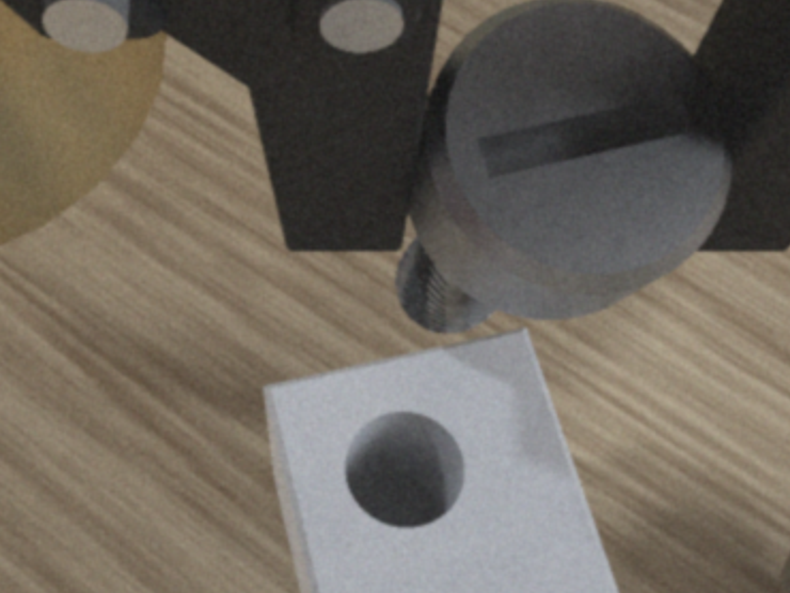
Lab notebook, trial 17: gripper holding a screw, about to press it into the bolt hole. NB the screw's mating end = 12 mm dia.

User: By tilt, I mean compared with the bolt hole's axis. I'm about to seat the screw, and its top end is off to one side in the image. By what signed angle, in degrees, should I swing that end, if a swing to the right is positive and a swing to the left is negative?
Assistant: -9°

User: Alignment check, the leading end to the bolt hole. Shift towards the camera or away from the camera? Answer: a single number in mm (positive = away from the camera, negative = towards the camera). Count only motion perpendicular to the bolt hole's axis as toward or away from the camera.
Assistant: -20

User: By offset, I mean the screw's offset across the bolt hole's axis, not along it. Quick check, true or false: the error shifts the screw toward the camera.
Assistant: False

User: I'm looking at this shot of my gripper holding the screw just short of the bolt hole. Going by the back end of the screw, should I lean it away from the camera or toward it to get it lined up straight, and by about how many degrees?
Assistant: Away from the camera, 10°

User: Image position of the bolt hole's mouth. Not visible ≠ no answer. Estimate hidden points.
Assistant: (404, 468)

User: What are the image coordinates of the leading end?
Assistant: (444, 285)

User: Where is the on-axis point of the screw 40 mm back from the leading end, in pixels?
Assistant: (554, 169)

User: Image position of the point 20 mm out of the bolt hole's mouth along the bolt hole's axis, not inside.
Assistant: (421, 411)

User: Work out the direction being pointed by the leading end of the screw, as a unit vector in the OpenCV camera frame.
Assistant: [-0.09, 0.20, 0.98]

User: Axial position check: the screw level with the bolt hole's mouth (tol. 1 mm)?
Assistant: no

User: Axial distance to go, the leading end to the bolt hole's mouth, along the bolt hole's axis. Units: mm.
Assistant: 7 mm

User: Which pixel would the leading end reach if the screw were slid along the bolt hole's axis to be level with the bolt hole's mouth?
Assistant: (438, 309)

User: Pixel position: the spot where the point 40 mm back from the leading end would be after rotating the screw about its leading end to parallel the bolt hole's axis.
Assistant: (501, 72)
